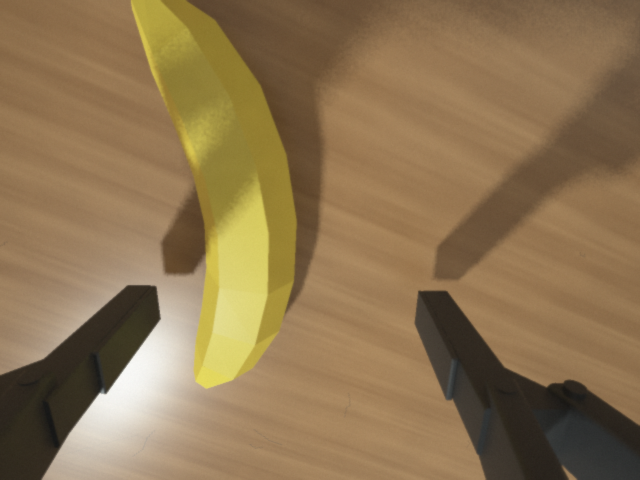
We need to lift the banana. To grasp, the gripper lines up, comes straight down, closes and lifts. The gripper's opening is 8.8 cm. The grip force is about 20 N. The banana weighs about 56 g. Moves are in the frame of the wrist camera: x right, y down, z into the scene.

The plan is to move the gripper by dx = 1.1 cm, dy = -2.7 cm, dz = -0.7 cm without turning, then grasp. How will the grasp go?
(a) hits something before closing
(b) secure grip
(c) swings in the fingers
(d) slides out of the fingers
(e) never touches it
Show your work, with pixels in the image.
Open fingertips: (185, 222) and (455, 228)
Their height above the table: 1.0 cm
Way in: clear.
The fingers overlap it by 1.5 cm from their tips.
Width at the pads: 2.9 cm
Once gripped, the pads press on it head-on.
Weight: about 56 g
Center of mass: (232, 221), 0.6 cm horizontally from the middle of where it's gripped
The pads can hold that.
Answer: b
